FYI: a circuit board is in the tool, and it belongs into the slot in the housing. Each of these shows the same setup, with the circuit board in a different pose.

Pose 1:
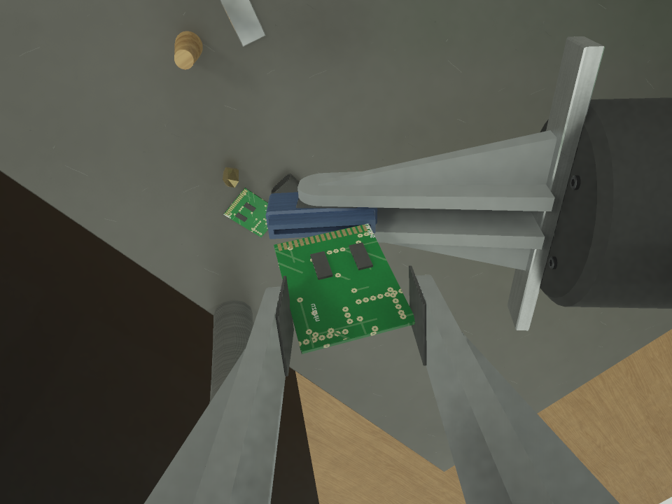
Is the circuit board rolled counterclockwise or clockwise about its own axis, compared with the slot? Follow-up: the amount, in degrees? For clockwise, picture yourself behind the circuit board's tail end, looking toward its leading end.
Counterclockwise, 2°

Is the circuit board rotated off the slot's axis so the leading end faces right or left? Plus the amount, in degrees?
Left, 14°

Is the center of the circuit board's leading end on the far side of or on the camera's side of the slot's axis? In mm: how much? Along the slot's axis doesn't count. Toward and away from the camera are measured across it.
0 mm

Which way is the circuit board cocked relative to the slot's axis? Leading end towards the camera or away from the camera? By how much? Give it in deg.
Towards, 10°

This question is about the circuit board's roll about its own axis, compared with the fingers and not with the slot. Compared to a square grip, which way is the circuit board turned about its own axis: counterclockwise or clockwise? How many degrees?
Clockwise, 1°
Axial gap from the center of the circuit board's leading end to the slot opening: 4 mm

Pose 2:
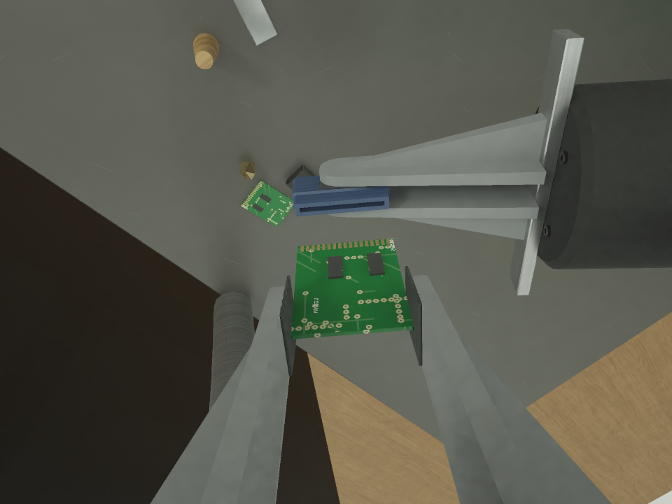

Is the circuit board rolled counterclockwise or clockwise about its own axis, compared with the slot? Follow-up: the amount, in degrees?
0°

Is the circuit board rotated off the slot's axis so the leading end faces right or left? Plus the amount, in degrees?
0°

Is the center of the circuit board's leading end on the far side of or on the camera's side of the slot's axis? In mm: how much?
0 mm

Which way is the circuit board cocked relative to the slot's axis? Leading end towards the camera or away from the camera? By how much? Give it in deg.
0°

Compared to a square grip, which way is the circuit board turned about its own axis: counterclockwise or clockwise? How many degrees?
0°
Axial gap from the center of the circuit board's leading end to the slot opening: 28 mm

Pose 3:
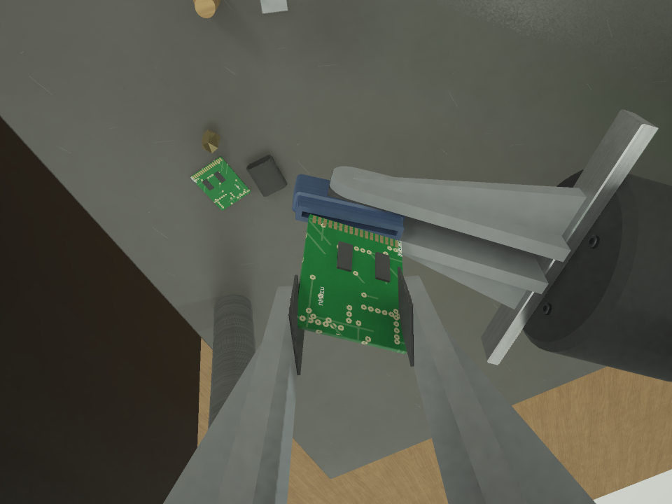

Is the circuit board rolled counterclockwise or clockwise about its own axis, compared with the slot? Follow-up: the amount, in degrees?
Clockwise, 5°

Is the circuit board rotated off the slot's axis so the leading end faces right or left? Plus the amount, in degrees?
Right, 6°

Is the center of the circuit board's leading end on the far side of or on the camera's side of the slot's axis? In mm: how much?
Far side, 1 mm

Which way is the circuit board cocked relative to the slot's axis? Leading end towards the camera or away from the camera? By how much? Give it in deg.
Towards, 12°

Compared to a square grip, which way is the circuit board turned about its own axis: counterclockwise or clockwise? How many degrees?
Clockwise, 24°
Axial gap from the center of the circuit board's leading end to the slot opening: 2 mm

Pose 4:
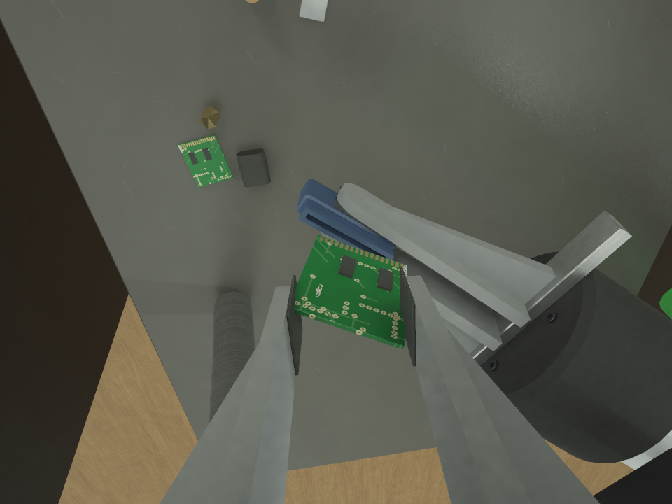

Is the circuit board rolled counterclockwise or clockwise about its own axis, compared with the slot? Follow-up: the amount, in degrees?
Counterclockwise, 15°

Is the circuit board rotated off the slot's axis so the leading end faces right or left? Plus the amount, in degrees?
Right, 7°

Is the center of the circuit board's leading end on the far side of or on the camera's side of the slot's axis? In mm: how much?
Far side, 3 mm

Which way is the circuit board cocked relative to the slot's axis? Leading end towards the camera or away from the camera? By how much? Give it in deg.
Away, 4°

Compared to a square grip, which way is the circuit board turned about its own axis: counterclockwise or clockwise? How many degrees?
Clockwise, 22°
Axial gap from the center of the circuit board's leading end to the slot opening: 5 mm

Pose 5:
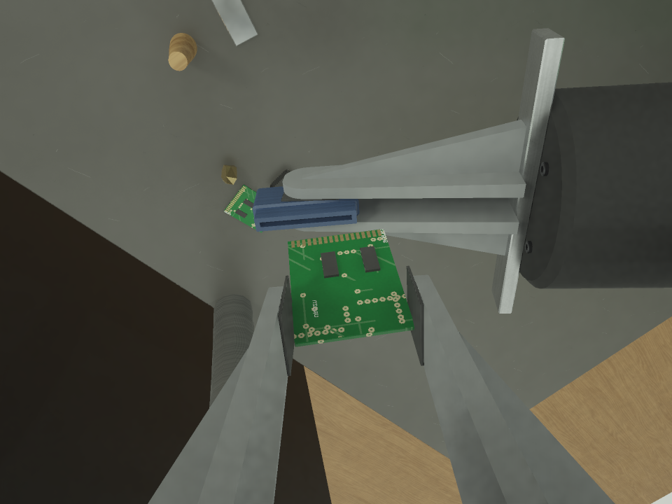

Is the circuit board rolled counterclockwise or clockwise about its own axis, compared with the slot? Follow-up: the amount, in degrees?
0°

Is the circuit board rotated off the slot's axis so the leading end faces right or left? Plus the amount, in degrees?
Left, 6°

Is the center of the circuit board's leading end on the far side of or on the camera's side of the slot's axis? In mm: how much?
Camera's side, 1 mm

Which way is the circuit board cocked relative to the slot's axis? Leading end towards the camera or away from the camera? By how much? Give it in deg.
Towards, 7°

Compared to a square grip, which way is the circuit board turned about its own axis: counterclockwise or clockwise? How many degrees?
0°
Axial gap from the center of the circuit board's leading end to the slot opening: 13 mm
